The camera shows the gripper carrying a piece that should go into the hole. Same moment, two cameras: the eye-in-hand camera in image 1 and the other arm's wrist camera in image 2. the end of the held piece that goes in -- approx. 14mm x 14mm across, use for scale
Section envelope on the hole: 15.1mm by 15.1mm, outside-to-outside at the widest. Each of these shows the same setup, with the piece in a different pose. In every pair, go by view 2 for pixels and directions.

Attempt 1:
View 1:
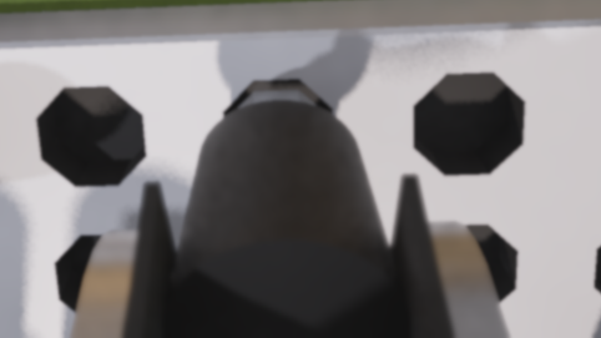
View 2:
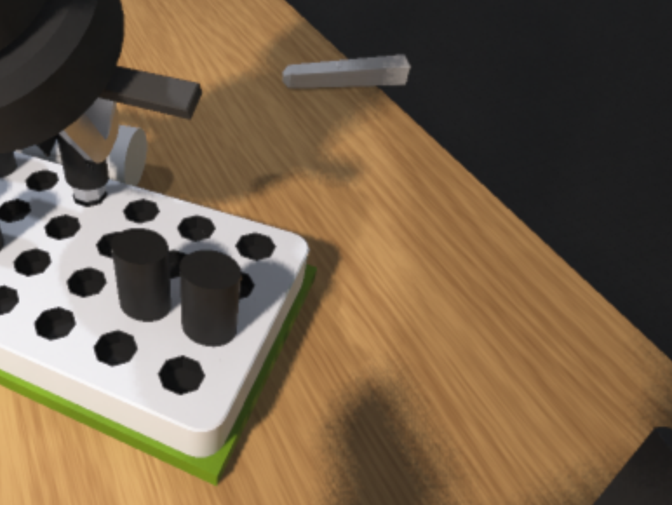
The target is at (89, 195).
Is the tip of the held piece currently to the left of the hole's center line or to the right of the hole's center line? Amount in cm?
0.00 cm

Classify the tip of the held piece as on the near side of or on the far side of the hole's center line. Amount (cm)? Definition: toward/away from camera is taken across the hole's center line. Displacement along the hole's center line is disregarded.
0.00 cm

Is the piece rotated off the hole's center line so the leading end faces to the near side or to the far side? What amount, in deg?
0 degrees

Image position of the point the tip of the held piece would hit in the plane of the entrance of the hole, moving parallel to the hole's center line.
(89, 195)

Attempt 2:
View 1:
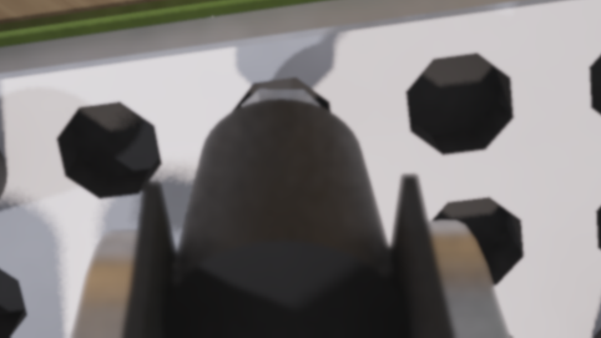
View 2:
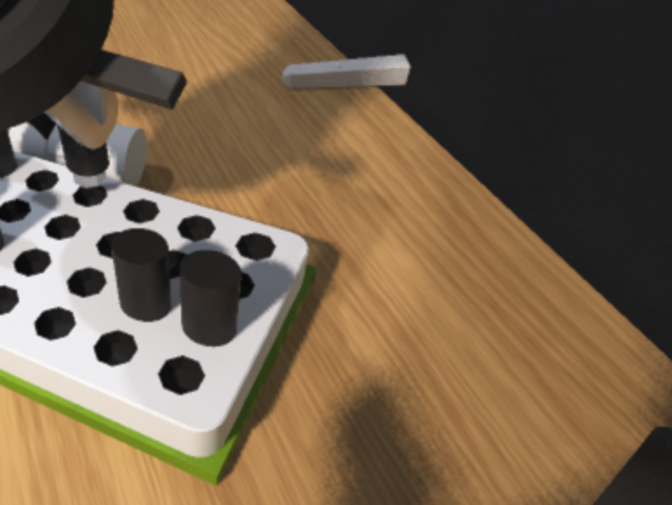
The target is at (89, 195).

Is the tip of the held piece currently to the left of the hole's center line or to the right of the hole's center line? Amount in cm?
right, 0.14 cm

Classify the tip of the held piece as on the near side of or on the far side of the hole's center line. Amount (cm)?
far side, 0.18 cm

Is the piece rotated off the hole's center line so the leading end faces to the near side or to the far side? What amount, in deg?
0 degrees

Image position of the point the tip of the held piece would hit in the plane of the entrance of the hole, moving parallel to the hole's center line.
(92, 192)

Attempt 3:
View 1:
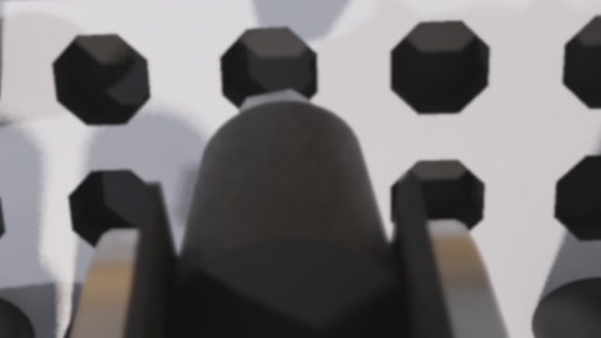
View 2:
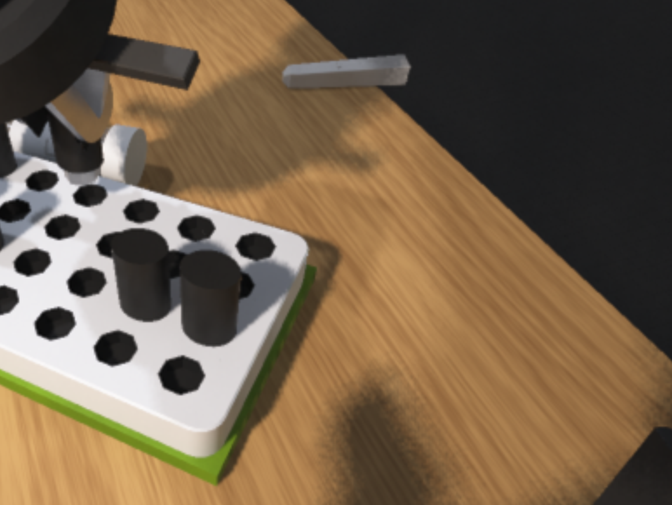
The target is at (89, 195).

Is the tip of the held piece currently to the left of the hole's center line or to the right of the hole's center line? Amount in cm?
left, 0.16 cm

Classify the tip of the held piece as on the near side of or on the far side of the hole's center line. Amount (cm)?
near side, 0.42 cm

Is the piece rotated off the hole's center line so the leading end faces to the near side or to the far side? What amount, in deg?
near side, 1 degree

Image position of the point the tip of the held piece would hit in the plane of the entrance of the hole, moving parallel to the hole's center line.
(87, 202)

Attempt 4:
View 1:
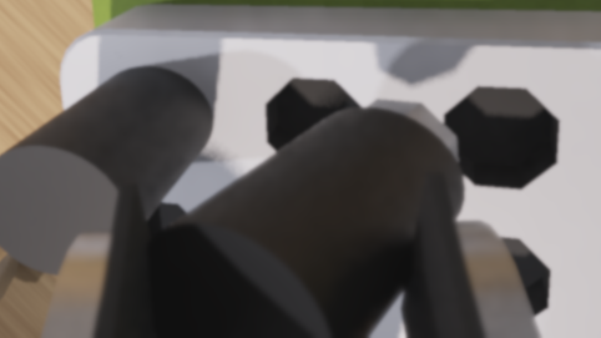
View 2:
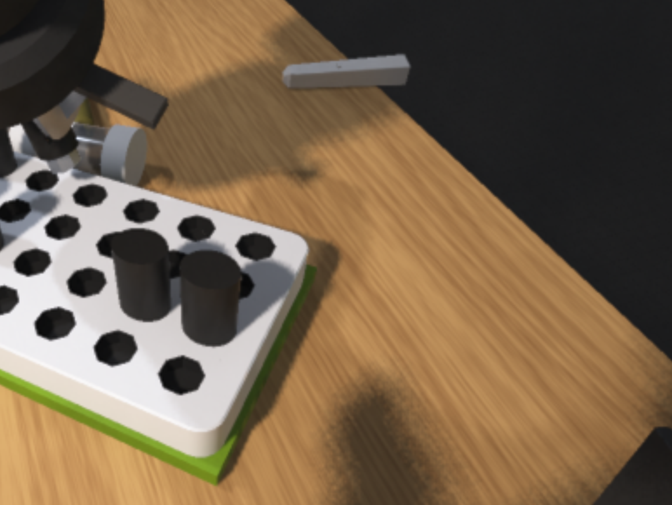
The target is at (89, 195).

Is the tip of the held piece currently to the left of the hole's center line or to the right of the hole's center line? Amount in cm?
left, 0.81 cm

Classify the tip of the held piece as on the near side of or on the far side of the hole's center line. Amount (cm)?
far side, 0.93 cm

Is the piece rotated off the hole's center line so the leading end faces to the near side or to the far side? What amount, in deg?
near side, 13 degrees

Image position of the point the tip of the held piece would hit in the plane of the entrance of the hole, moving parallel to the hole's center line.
(69, 185)

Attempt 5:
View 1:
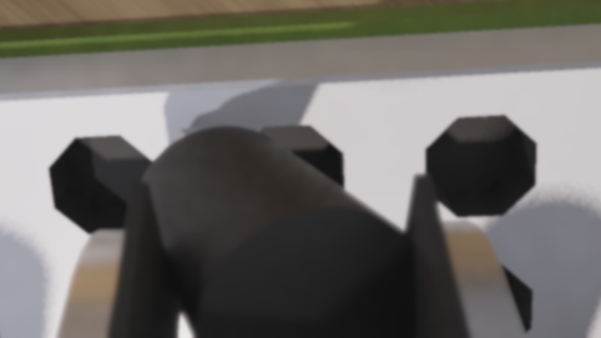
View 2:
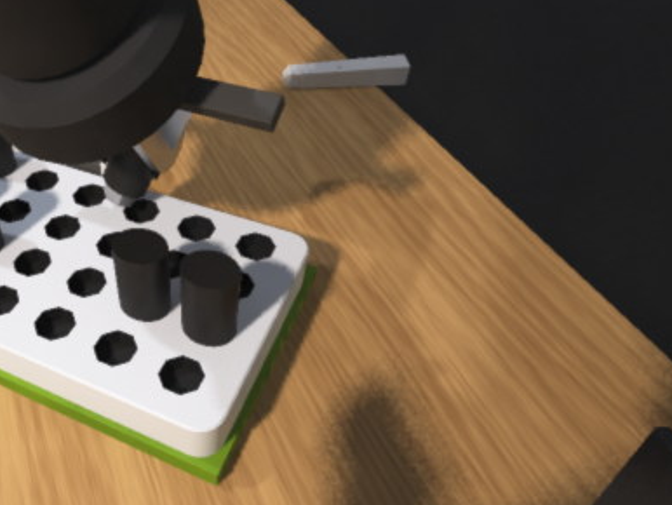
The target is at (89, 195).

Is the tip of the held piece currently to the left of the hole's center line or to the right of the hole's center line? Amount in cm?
right, 1.30 cm

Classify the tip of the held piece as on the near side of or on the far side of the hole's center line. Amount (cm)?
near side, 0.67 cm

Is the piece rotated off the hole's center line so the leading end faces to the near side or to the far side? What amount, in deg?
far side, 5 degrees

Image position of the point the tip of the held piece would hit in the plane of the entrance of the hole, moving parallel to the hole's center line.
(120, 200)
